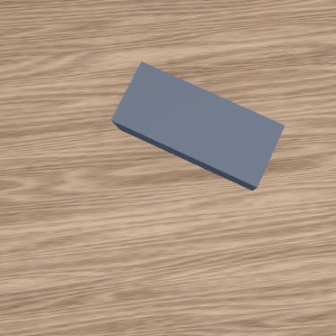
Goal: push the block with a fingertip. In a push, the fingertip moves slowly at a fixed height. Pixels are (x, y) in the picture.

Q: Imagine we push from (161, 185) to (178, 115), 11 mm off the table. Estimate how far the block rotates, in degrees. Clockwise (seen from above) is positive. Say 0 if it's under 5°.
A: 38
